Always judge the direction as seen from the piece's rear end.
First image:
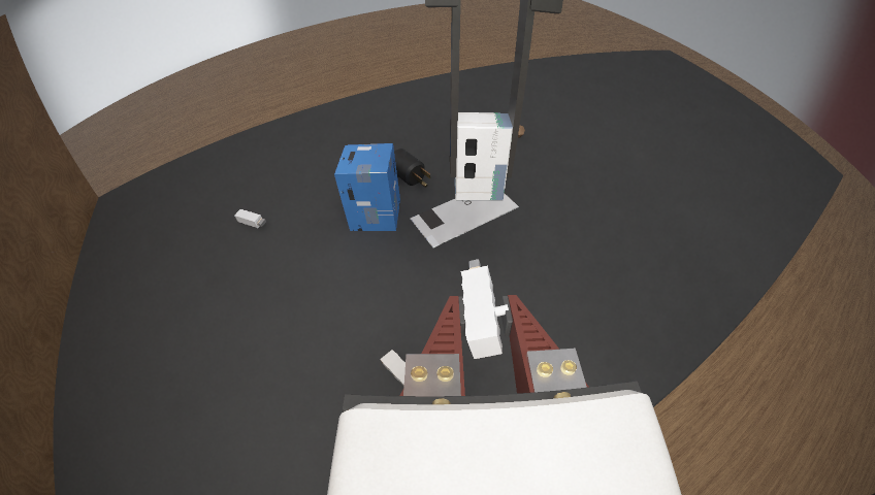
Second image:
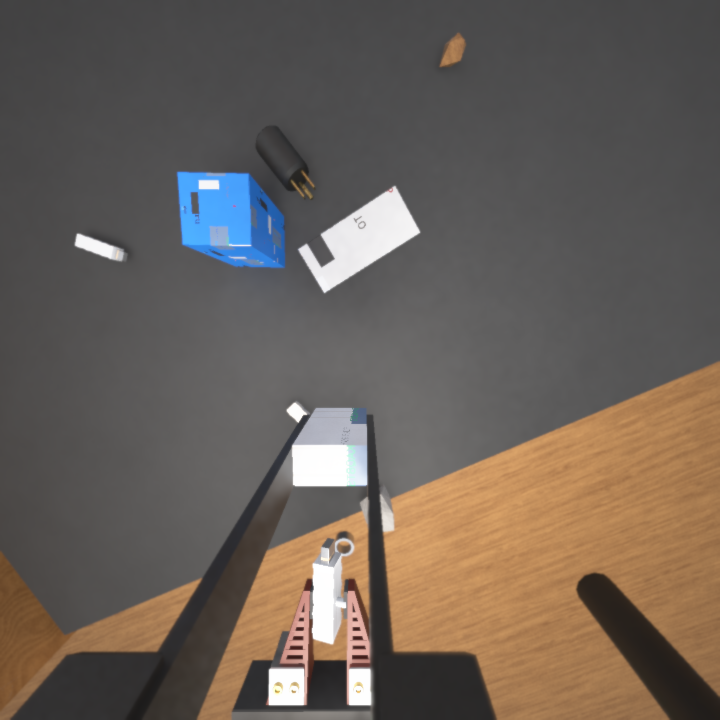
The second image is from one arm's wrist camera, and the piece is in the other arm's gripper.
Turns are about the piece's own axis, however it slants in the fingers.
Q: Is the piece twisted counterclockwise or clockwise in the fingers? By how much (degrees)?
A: counterclockwise, 16 degrees
